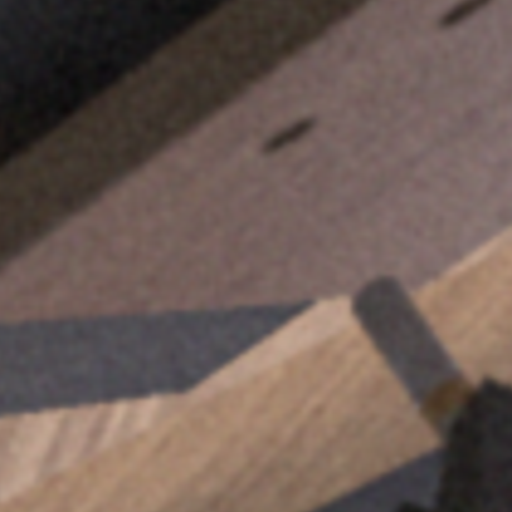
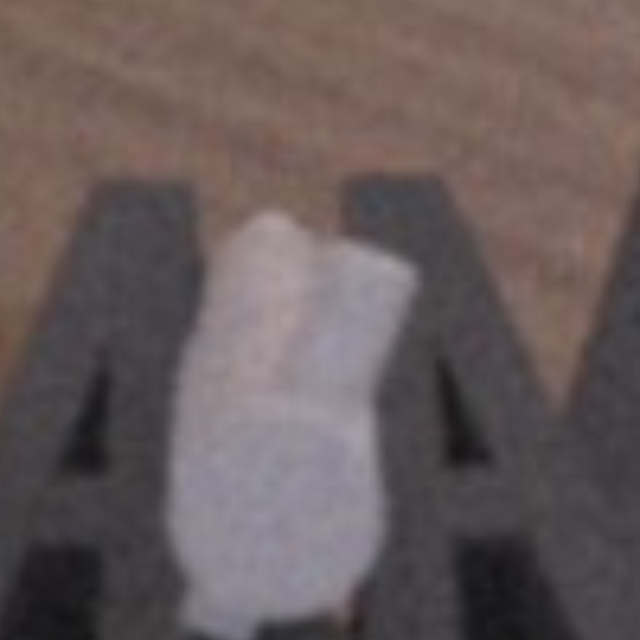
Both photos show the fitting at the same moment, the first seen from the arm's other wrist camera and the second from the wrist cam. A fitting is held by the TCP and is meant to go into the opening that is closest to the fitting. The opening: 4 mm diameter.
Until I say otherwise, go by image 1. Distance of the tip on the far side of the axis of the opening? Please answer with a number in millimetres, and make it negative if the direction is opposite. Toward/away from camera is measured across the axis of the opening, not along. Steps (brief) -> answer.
Image 1: tip at (374, 294), opening at (288, 135)
Image 2: tip at (268, 249), opening at (183, 287)
Let g be the gap along the axis, d the offset away from image 1's camera, and s the offset to the right in image 1
s ≈ -0.4 mm
In image 1 it looks 10.8 mm out along the axis: 0.97 g + 0.24 d = 10.8
In image 2 it looks 4.5 mm out along the axis: 0.26 g + 0.8 d - 0.54 s = 4.5
Solving: g = 10.7 mm, d = 1.9 mm
=> 1.9
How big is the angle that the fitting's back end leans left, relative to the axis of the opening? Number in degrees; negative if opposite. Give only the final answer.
-3
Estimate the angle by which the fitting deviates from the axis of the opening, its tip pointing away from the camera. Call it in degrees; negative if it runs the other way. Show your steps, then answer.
If it were straight, the fitting would be seen about 80° from end-on
It's seen about 60° from end-on
Its back end leans 80 - 60 = 20° towards the camera, so its tip points away from the camera
=> 20
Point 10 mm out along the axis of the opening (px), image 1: (371, 276)
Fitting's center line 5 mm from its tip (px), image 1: (415, 355)
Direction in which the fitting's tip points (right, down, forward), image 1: [-0.54, -0.63, 0.55]
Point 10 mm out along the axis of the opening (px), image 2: (234, 274)
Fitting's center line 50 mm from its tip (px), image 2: (274, 450)
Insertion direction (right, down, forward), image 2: [-0.30, 0.29, 0.91]
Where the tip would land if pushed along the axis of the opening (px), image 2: (212, 265)
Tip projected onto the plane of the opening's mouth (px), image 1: (286, 145)
